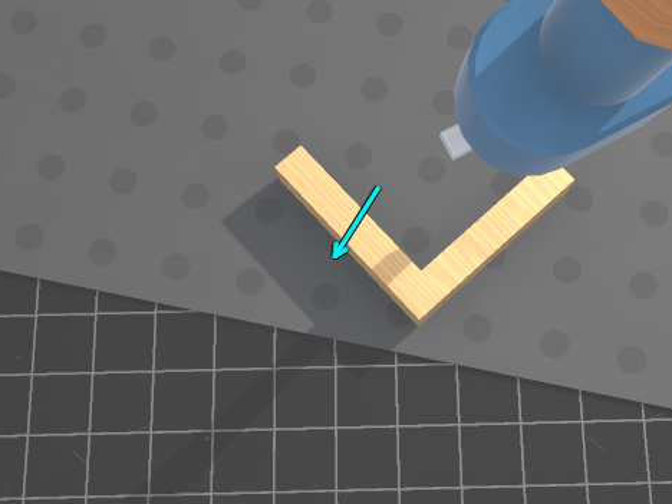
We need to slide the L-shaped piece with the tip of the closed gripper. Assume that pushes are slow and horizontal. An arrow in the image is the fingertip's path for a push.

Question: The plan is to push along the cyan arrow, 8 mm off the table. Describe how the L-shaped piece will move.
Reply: It slides, and turns counterclockwise by about 25° (seen from above).

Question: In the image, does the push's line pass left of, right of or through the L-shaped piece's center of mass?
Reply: Left of it

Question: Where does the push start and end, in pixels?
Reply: From (378, 187) to (334, 256)
